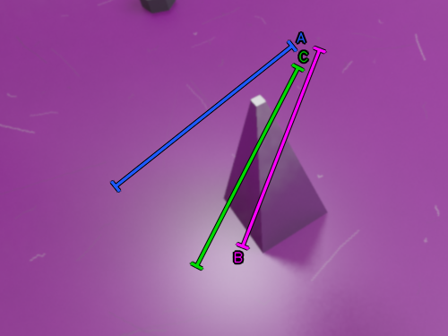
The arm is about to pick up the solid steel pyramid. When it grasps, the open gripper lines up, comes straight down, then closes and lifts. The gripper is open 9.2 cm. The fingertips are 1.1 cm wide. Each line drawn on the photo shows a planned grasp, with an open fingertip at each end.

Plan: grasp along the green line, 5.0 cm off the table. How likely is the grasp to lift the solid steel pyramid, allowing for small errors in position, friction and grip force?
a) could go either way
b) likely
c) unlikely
b
